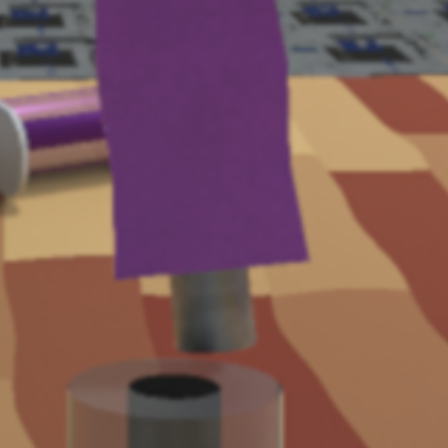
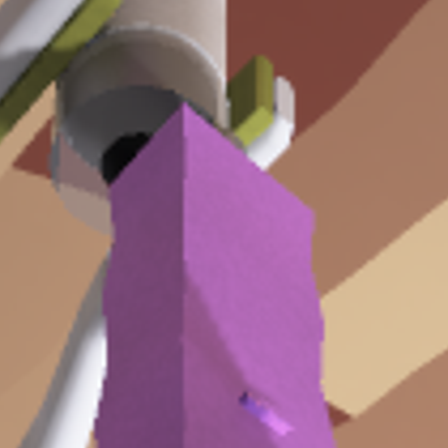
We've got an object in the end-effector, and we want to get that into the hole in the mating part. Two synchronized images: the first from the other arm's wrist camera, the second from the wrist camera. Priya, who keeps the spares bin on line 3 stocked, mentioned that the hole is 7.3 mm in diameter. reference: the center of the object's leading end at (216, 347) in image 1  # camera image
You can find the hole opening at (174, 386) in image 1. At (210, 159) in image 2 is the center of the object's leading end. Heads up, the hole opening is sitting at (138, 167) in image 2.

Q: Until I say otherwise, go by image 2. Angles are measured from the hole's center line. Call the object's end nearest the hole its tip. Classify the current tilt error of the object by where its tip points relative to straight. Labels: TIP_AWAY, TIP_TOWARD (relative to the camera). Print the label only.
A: TIP_AWAY
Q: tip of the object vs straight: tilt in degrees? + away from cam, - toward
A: +8°
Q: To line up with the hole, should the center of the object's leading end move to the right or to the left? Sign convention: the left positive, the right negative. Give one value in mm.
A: +6.7
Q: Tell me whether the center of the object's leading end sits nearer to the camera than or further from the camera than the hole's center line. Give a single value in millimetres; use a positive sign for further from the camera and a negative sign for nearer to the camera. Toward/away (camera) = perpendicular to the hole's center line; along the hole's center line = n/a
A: -2.0
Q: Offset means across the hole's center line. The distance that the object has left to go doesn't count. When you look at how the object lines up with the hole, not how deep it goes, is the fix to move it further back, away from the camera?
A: Yes
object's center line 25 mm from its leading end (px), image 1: (185, 46)
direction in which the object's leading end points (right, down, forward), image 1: [0.09, 0.99, -0.13]
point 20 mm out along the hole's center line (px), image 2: (134, 322)
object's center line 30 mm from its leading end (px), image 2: (214, 365)
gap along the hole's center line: 1.6 mm
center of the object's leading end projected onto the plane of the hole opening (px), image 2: (210, 147)
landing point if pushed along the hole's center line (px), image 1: (216, 366)
